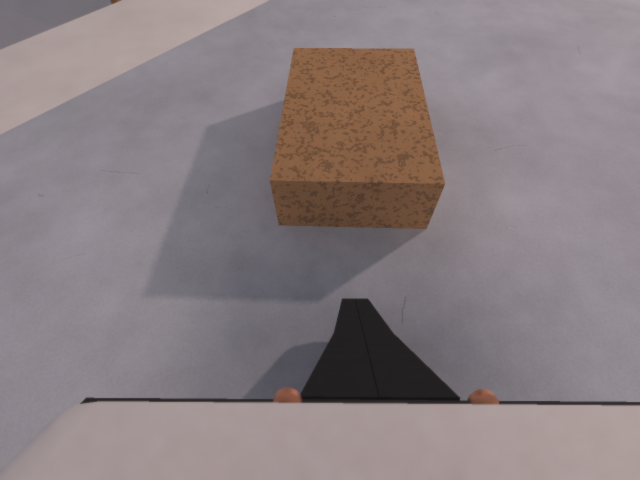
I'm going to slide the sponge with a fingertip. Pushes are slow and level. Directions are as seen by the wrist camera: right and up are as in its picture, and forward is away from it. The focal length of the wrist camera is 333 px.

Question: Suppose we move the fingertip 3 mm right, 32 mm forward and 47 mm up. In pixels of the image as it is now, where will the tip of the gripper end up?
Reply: [354, 190]

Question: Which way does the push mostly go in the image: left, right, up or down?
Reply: up

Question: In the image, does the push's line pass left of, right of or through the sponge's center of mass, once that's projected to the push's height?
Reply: Through it

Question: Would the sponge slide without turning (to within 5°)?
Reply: Yes

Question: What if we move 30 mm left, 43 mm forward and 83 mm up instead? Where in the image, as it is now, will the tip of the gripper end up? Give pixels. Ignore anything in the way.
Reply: [283, 121]

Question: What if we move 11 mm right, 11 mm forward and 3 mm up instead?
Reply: [380, 292]

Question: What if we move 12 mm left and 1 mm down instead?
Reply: [320, 309]

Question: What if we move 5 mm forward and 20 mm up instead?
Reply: [353, 250]
